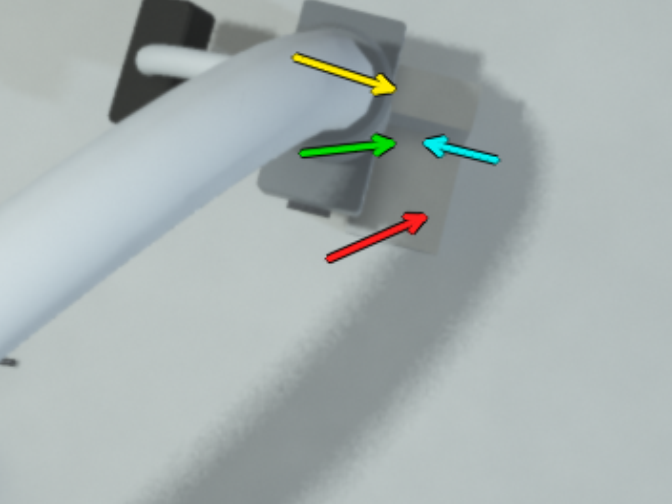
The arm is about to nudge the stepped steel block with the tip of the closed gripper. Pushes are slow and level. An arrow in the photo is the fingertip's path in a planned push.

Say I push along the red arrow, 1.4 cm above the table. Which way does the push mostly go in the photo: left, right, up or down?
right

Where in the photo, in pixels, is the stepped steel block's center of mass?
(417, 137)

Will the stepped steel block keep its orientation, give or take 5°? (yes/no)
no
